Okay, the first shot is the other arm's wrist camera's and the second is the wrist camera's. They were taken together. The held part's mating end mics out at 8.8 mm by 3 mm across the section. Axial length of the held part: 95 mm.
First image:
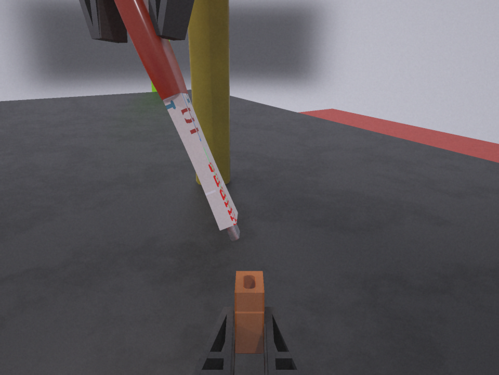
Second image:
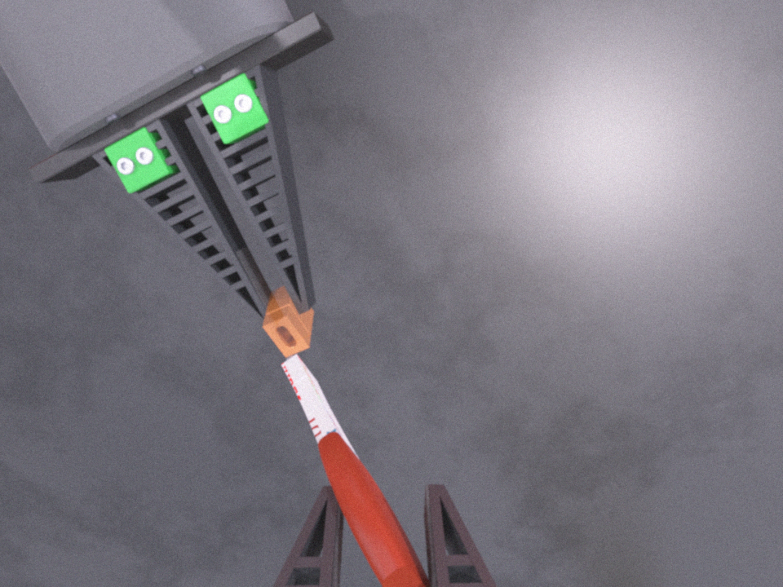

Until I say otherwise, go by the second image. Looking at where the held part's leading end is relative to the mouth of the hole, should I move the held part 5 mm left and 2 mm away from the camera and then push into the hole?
Not yet. Swing the held part's back end 17.5° left and 13.2° away from the camera, pivoting on its tip. Then make that move, and push it straight in.

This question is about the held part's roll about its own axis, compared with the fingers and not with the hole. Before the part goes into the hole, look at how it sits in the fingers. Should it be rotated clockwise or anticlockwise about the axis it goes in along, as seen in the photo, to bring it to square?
It should be rotated clockwise.
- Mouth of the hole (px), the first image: (249, 281)
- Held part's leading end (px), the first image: (235, 236)
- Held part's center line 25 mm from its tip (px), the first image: (207, 169)
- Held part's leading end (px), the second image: (295, 364)
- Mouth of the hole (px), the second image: (286, 337)
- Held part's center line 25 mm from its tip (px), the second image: (315, 404)
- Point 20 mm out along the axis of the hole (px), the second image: (279, 373)
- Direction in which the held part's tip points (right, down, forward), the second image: [-0.38, -0.37, 0.85]
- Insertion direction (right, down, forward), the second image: [-0.04, -0.54, 0.84]
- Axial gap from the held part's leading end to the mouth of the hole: 16 mm
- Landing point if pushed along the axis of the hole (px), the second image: (299, 335)
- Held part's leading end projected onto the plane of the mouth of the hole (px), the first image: (236, 279)

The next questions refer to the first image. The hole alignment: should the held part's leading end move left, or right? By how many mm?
5 mm right
